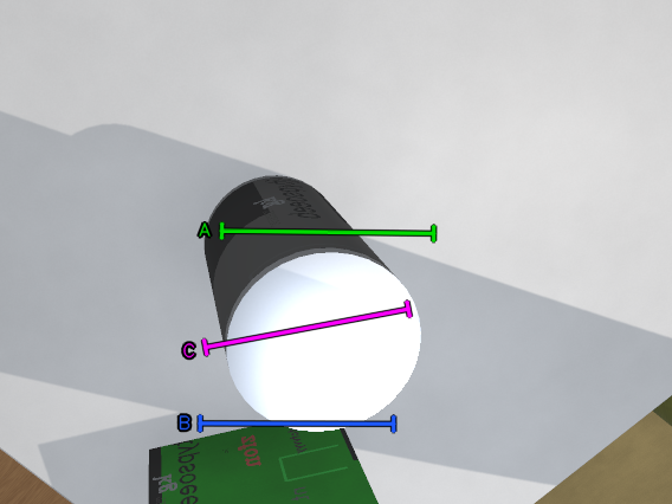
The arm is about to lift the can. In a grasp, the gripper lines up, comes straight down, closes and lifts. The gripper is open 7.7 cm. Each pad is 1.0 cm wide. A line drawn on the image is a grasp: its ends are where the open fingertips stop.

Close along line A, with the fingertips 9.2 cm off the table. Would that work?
No
